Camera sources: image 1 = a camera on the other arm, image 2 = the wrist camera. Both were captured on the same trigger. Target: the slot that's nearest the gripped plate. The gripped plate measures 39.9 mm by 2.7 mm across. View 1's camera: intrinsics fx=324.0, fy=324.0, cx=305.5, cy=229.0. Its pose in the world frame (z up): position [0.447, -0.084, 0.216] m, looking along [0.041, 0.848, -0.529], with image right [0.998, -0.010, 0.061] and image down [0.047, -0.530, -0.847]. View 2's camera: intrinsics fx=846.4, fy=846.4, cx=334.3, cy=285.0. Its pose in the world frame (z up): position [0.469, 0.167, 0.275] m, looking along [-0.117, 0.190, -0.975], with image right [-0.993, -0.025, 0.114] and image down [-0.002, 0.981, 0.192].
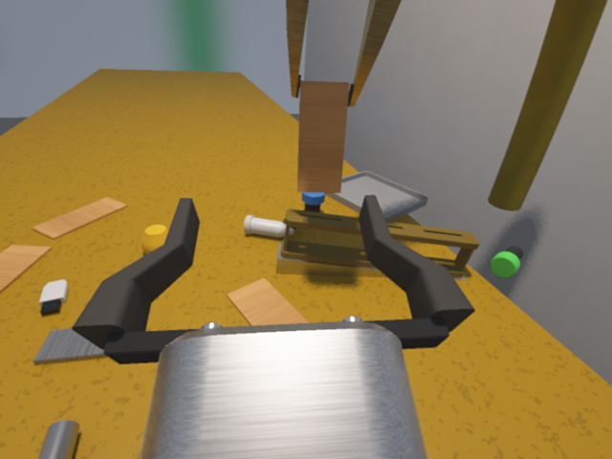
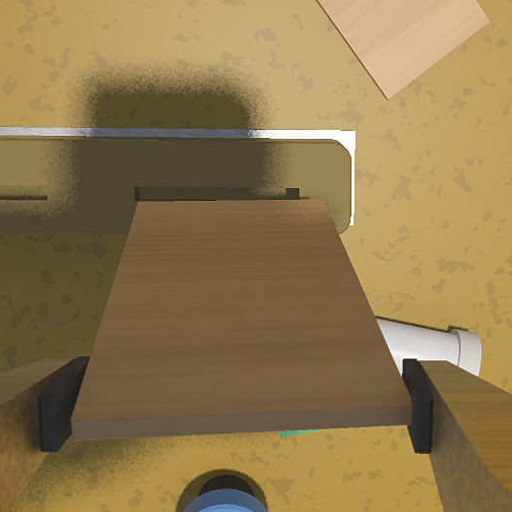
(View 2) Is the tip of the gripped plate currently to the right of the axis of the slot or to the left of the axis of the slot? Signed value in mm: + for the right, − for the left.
6.4
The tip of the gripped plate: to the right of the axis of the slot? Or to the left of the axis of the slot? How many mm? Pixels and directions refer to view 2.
Right, 6.4 mm
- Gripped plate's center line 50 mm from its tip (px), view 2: [238, 290]
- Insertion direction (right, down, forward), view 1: [-0.16, 0.84, 0.52]
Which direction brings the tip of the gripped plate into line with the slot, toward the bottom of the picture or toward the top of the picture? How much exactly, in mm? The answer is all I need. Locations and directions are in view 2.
Up, 0.3 mm
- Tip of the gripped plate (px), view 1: [318, 192]
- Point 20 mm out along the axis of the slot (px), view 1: [324, 199]
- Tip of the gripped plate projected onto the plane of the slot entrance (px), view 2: [242, 195]
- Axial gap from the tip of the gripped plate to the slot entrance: 25.8 mm
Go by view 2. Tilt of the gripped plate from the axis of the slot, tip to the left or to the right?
Left
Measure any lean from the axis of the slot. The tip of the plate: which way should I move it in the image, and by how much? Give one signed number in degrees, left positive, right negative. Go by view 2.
-6°
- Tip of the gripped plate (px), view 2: [232, 206]
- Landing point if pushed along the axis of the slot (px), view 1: [314, 216]
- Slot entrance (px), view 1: [320, 217]
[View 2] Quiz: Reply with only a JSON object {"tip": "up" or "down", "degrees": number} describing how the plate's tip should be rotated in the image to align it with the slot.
{"tip": "down", "degrees": 10}
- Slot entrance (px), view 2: [217, 194]
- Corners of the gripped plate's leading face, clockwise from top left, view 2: [138, 201], [323, 199], [323, 211], [139, 213]
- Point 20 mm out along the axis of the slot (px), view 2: [206, 202]
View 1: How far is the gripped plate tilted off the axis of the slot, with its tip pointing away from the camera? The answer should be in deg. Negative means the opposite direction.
-9
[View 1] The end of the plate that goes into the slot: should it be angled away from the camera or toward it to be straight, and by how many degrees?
Away from the camera, 9°
